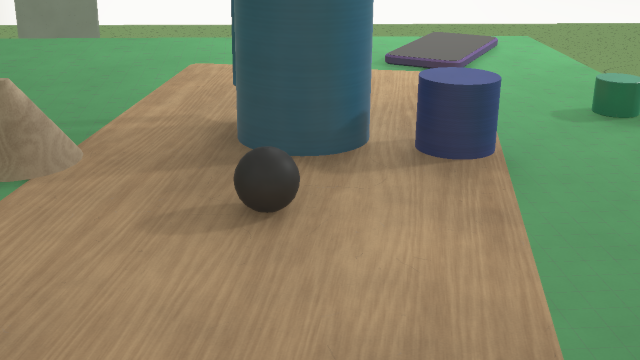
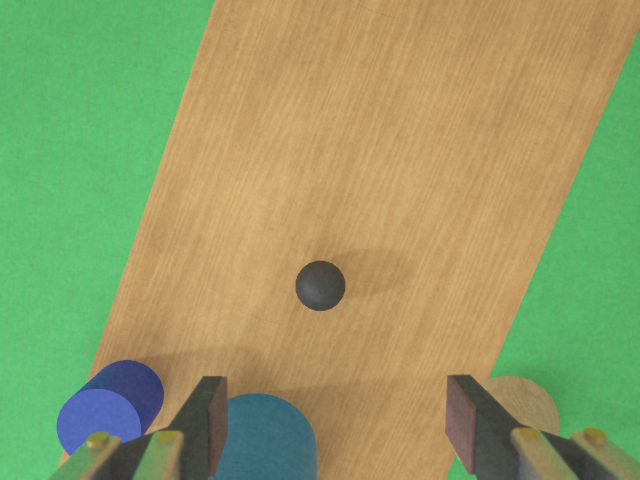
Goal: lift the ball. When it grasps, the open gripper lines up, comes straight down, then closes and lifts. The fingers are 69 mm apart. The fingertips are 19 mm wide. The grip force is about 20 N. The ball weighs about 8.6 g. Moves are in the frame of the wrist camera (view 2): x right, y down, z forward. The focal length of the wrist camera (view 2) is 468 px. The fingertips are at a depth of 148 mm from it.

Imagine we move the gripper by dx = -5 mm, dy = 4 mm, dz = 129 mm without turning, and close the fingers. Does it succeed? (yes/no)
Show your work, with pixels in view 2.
Open fingertips: [262, 335] and [378, 335]
Their height above the table: 23 mm
Way in: clear.
Between the pads: nothing. They close 6 mm to the side of it.
Answer: no

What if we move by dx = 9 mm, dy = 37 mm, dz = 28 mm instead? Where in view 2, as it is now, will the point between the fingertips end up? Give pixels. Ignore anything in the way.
[358, 477]

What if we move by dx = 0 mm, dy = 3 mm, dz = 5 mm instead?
[337, 409]

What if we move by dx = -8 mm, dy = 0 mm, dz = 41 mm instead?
[313, 369]

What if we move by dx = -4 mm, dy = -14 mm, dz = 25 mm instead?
[323, 343]
